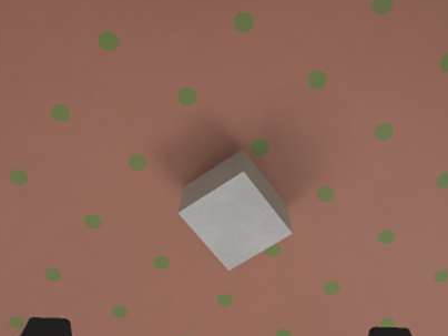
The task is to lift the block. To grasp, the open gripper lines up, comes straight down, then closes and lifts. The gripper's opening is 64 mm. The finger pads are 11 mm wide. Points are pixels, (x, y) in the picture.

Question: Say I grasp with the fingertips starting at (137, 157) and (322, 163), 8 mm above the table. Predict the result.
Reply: It slips out as the fingers close.
